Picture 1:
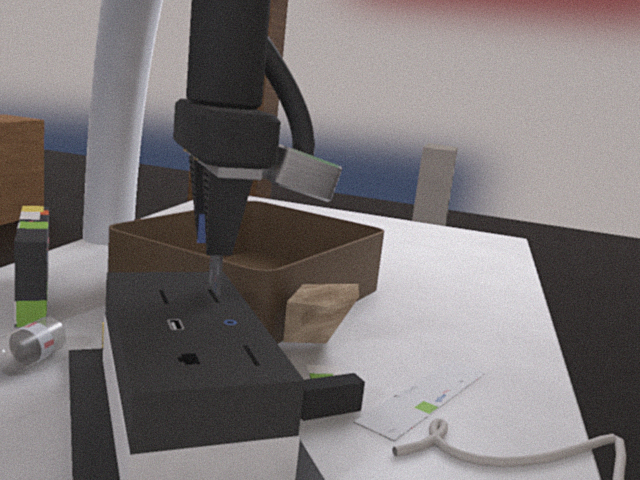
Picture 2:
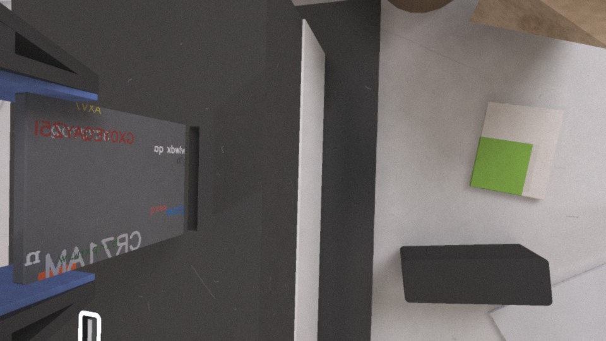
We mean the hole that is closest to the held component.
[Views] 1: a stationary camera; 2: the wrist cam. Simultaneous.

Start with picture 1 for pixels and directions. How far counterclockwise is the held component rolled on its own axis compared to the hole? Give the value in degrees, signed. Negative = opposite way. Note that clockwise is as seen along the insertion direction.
0
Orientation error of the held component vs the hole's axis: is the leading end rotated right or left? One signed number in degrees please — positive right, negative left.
0
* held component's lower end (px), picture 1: [214, 288]
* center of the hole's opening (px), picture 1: [213, 295]
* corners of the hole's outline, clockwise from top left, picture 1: [207, 289], [211, 289], [220, 302], [215, 302]
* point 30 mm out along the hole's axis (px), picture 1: [217, 249]
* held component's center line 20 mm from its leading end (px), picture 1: [216, 257]
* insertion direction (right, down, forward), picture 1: [-0.11, 0.96, 0.24]
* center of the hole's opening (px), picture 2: [193, 178]
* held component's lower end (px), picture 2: [180, 179]
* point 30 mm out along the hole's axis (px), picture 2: [70, 185]
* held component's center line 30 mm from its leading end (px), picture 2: [36, 187]
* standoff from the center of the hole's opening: 4.7 mm
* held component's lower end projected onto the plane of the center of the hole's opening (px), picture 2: [193, 178]
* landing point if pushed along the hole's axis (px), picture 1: [213, 295]
